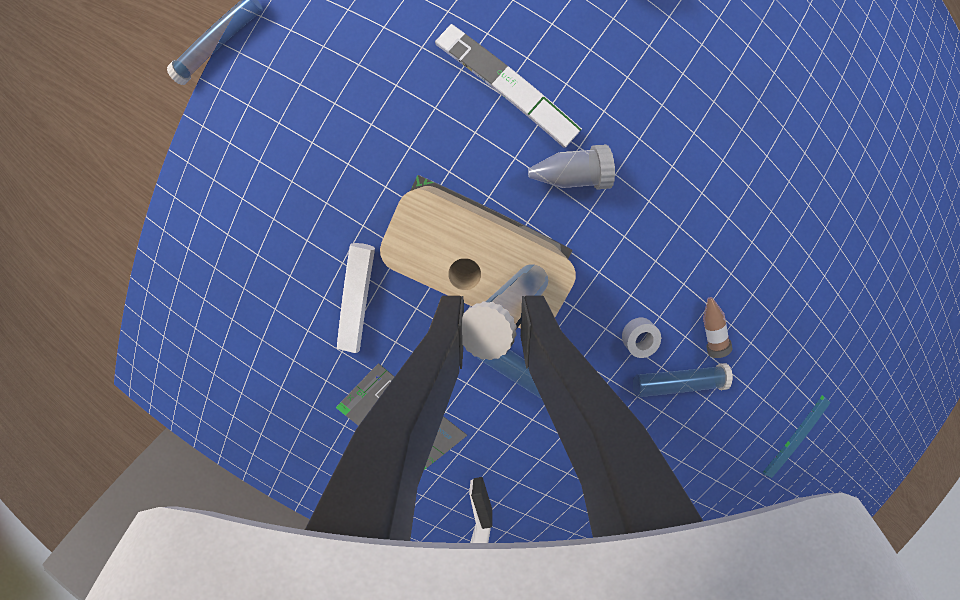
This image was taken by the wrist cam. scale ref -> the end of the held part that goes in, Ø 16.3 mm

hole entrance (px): (464,274)
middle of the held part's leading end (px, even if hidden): (533,279)
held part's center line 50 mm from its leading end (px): (506,309)
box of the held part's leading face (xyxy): [519, 265, 547, 293]
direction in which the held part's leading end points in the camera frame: [0.34, -0.29, 0.90]
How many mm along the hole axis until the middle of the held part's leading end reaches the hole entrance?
Hard to tell when looking along the axis: roughly 0 to 10 mm. A look from the side would help.
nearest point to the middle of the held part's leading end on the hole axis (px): (464,276)
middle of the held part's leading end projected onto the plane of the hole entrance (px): (532,277)
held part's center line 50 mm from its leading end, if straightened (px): (548,311)
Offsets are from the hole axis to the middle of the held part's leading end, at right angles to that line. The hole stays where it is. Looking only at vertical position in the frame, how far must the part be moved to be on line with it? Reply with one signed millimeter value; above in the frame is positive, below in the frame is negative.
+2 mm
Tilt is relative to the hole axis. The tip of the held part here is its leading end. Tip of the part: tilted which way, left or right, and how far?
20° to the right
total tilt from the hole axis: 20°
